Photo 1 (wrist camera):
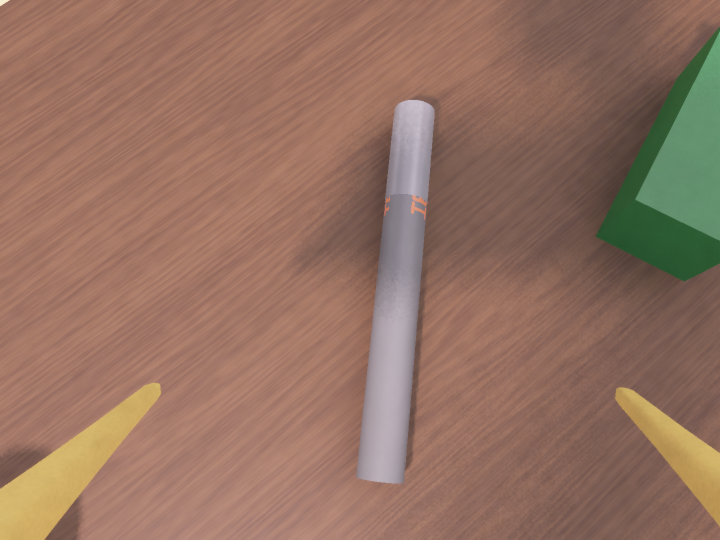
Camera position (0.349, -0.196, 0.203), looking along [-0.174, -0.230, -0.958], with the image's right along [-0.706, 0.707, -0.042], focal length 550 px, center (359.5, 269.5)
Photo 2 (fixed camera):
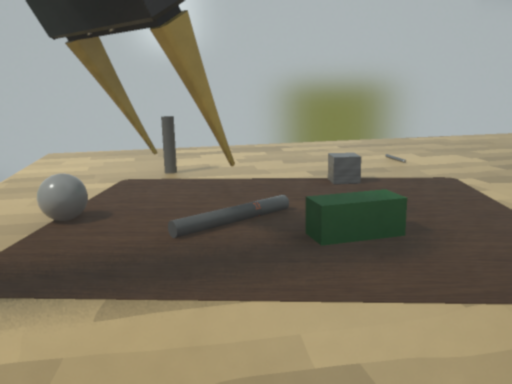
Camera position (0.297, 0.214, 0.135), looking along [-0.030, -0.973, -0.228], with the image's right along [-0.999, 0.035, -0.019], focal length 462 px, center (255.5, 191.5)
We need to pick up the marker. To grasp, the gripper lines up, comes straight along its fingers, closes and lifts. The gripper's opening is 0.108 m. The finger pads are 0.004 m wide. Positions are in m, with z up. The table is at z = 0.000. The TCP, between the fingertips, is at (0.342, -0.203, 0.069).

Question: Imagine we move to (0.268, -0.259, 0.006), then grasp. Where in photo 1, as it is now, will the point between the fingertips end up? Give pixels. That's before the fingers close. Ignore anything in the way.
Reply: (414, 165)

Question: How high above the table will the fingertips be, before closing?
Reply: 0.006 m

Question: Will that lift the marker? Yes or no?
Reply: Yes

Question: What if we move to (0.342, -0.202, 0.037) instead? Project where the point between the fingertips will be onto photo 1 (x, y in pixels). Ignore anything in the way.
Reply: (386, 402)

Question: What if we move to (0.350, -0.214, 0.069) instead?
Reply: (328, 381)

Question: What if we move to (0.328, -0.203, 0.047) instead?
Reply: (418, 361)

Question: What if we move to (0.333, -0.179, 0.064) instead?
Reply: (481, 437)
